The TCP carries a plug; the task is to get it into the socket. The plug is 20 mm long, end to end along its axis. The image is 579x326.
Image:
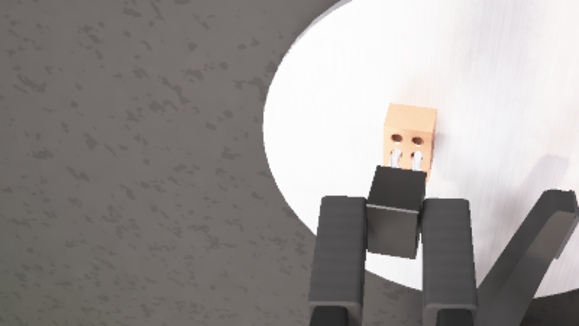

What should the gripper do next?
Shift the plug 0.9 mm left and 2.3 mm farther from the camera. Then slide it straight in.
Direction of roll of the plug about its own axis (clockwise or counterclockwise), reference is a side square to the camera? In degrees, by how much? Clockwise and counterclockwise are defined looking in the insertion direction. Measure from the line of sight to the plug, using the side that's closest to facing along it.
Counterclockwise, 8°
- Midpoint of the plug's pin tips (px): (406, 168)
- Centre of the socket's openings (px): (406, 155)
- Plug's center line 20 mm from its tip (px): (391, 232)
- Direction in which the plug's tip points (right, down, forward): [0.17, -0.72, 0.67]
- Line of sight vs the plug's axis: 45°
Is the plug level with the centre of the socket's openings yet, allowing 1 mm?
No
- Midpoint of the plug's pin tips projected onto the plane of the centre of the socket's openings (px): (411, 149)
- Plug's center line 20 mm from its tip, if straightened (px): (391, 232)
